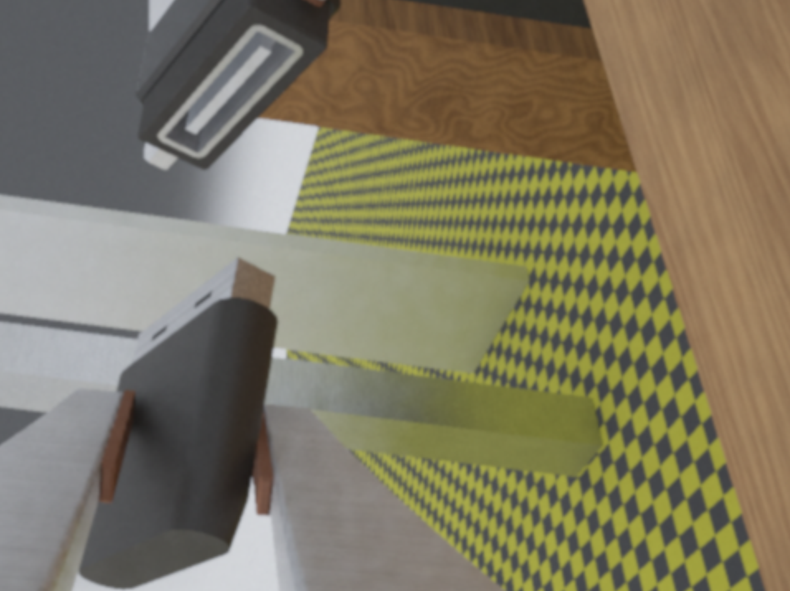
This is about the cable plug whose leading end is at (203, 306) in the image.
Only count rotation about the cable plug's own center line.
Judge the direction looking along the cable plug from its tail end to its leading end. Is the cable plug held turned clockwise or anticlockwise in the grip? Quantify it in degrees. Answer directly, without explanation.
clockwise, 29 degrees
